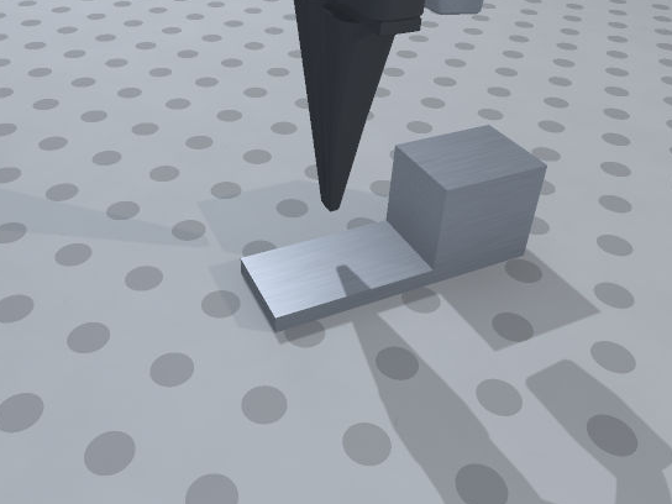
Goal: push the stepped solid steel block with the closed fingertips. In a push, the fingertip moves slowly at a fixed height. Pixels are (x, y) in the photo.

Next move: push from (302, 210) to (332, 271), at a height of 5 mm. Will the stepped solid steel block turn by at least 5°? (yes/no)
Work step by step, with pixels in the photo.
In the photo, it goes mostly down.
The center of mass is at (438, 214). Projected to the push's height, it's at (433, 243).
The push's line passes left of the center of mass.
Pushing down, left of the center of mass, turns it counterclockwise.
Answer: yes
